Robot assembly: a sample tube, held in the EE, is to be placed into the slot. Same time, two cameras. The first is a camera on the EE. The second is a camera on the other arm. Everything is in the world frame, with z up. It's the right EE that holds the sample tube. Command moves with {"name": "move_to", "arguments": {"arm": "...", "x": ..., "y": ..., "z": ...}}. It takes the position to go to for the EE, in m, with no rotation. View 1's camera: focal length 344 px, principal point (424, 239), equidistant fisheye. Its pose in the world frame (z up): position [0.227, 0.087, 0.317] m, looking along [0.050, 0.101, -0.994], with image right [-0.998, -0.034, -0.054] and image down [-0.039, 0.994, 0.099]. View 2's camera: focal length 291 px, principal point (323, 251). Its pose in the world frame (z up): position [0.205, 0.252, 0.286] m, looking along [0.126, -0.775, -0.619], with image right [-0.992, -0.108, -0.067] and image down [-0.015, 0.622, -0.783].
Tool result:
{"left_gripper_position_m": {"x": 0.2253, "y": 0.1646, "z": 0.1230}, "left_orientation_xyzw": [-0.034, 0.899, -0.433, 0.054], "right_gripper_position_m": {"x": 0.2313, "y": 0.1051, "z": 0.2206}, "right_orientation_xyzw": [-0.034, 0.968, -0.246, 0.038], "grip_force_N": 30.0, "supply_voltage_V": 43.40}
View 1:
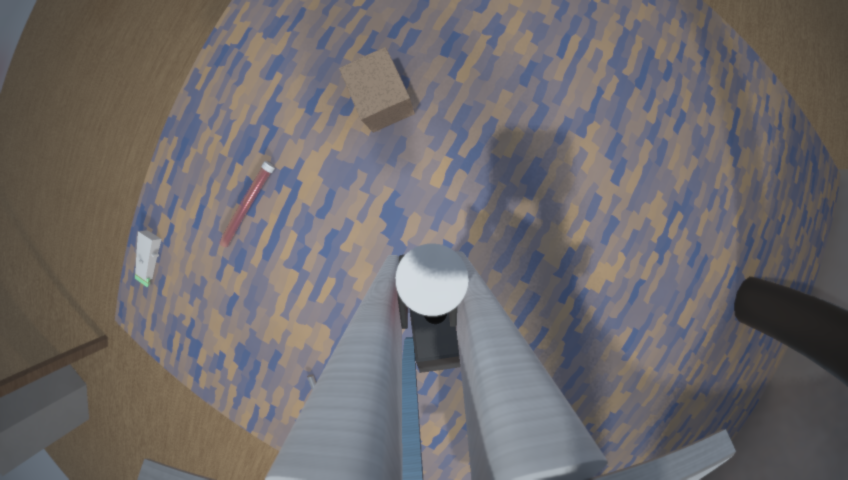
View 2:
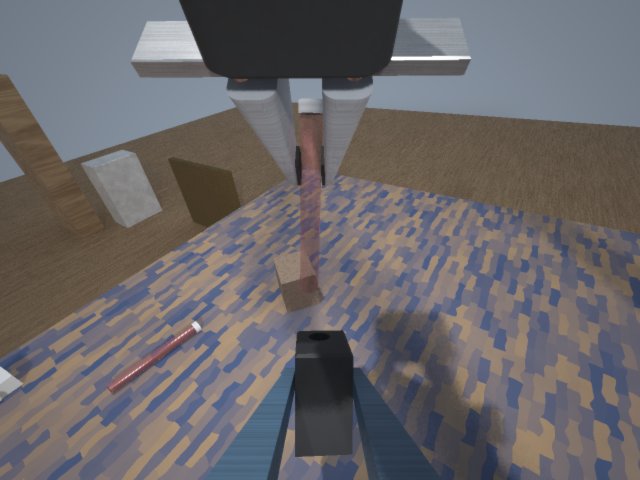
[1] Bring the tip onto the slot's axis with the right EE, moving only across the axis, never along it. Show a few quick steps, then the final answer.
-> Now at {"x": 0.2313, "y": 0.1051, "z": 0.2206}
Move by {"x": -0.0058, "y": -0.0024, "z": -0.0016}
x: 0.2313 - 0.0058 = 0.2255
y: 0.1051 - 0.0024 = 0.1027
z: 0.2206 - 0.0016 = 0.2190
Answer: {"name": "move_to", "arguments": {"arm": "right", "x": 0.2255, "y": 0.1027, "z": 0.2190}}
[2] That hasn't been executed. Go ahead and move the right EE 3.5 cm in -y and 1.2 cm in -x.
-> {"name": "move_to", "arguments": {"arm": "right", "x": 0.2193, "y": 0.0701, "z": 0.2206}}
